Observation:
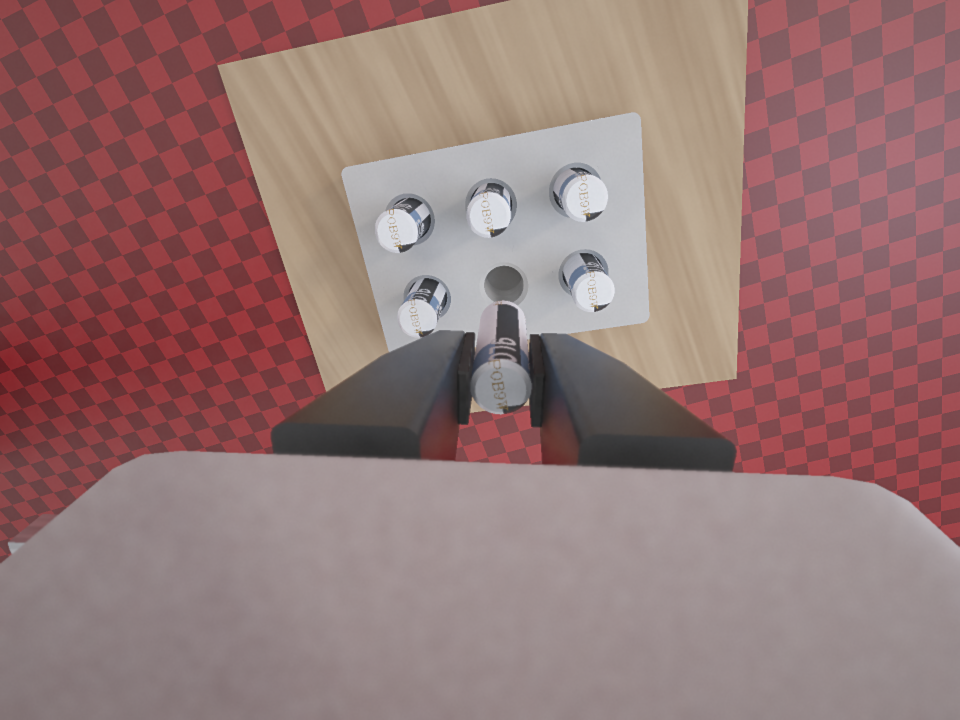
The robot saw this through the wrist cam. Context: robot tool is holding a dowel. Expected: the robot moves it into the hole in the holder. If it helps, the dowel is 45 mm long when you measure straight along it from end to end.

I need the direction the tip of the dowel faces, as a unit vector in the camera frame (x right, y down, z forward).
[0.05, -0.41, 0.91]

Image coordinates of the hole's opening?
(503, 286)

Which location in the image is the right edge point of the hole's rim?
(523, 287)

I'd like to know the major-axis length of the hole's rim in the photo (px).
40

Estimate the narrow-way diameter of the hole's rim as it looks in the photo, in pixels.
39

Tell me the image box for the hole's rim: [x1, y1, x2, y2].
[483, 266, 523, 305]

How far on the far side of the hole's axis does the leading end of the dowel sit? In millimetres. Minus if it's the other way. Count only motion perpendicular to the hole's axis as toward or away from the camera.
0

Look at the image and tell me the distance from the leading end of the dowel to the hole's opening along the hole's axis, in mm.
40

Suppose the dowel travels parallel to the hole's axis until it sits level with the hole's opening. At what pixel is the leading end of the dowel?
(503, 285)

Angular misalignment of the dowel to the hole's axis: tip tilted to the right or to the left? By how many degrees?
0.0°

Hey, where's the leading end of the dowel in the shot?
(502, 321)
